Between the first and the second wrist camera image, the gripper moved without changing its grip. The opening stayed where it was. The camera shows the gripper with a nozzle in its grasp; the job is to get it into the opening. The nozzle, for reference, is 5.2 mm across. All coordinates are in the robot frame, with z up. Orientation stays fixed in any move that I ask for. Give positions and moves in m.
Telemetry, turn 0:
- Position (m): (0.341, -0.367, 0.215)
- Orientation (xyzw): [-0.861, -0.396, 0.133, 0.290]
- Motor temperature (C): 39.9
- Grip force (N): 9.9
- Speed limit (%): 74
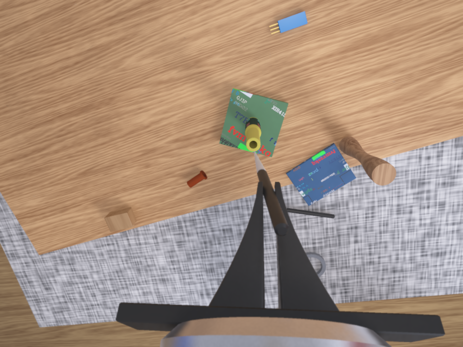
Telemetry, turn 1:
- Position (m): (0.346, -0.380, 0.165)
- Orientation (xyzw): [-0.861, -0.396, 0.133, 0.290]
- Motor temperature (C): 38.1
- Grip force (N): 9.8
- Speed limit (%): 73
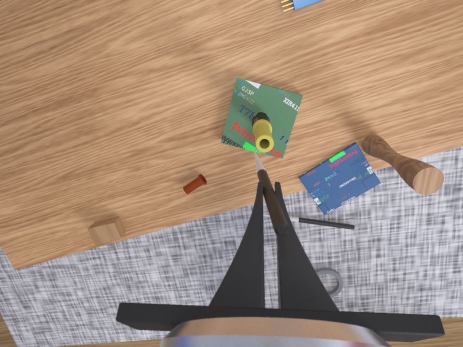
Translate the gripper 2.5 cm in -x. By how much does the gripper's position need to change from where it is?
(-0.025, 0.000, 0.000)

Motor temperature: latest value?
38.1 C
